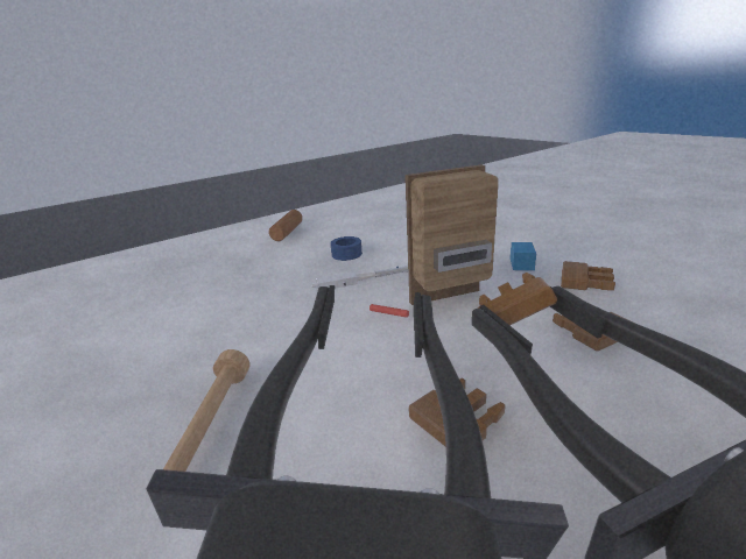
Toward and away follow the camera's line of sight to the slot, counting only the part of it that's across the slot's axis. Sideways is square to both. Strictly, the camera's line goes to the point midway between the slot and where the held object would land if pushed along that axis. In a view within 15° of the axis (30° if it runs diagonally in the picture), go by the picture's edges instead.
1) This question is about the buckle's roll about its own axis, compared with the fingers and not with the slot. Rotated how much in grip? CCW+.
+23°
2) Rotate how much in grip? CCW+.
-23°
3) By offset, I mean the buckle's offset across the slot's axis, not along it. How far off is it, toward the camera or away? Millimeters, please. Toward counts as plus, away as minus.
+7.0 mm
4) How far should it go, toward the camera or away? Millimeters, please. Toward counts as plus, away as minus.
-7.0 mm
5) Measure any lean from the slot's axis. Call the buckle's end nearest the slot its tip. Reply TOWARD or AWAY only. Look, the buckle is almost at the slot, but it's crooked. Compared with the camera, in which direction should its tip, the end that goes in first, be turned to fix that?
TOWARD
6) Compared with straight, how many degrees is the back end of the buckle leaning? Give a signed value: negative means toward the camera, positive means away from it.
-25°
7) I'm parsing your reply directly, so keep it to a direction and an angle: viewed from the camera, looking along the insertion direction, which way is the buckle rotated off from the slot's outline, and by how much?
counterclockwise 27°
